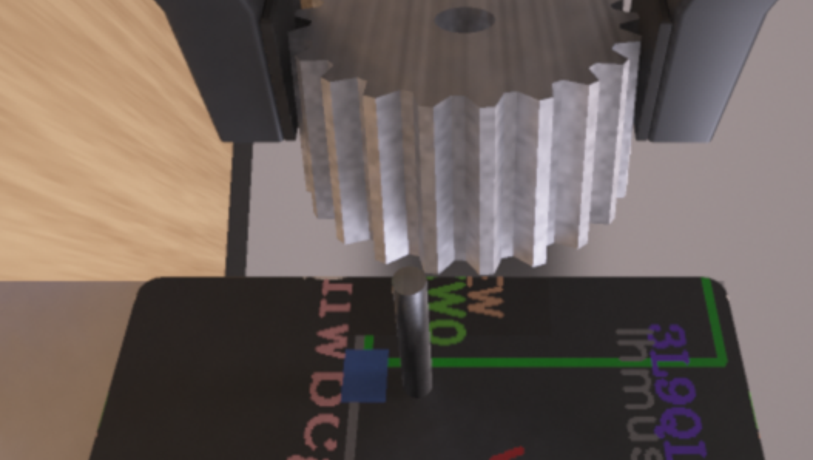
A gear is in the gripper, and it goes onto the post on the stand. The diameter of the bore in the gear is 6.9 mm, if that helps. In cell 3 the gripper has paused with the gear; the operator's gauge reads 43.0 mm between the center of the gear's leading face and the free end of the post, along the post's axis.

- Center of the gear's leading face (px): [466, 170]
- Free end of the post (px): [409, 280]
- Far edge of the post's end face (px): [408, 266]
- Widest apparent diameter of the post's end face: 35 px
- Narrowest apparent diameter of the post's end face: 29 px
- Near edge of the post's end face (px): [409, 295]
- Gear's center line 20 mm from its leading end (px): [464, 22]
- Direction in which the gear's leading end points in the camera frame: [0.01, 0.86, 0.51]
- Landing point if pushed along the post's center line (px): [466, 345]
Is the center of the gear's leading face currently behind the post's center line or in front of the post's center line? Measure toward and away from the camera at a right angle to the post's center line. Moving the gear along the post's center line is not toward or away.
In front
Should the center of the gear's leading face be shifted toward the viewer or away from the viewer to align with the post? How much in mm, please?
Away, 12.5 mm
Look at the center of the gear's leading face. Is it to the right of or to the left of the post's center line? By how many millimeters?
Right, 8.7 mm
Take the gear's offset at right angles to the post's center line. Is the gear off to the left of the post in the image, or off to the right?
It's off to the right.
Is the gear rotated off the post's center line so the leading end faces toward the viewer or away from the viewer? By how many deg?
Toward, 16°
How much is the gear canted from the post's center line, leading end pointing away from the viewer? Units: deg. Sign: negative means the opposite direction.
-16
